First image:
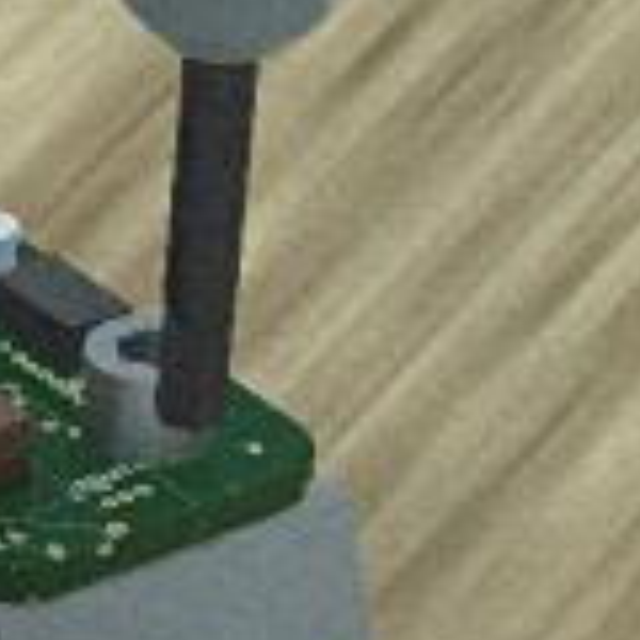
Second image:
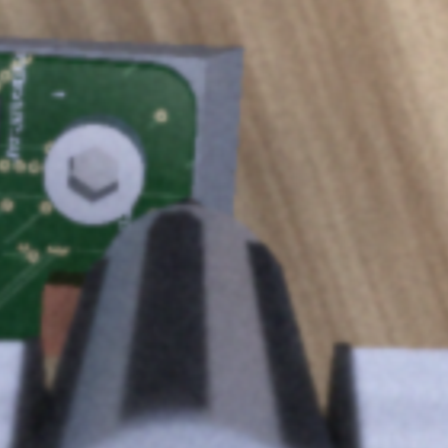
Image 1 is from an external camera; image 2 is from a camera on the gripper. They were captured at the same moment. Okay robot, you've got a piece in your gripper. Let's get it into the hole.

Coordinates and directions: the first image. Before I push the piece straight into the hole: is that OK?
No. Twist the piece 3° clockwise, as seen from its rear end. Move the piece 0.30 cm left and 1.03 cm away from the camera. Then slide it straight in.
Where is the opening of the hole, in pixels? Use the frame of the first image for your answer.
(151, 347)
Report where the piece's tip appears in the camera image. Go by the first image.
(189, 416)
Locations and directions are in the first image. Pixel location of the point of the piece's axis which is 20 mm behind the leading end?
(210, 175)
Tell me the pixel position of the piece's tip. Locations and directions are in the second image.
(187, 222)
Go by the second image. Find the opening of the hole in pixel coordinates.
(93, 174)
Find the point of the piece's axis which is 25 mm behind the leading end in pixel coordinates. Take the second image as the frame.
(186, 274)
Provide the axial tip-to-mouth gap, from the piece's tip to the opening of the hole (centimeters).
0.02 cm
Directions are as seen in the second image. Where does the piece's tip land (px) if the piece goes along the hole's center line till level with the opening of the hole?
(187, 221)
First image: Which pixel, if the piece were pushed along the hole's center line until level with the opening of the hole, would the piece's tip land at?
(189, 419)
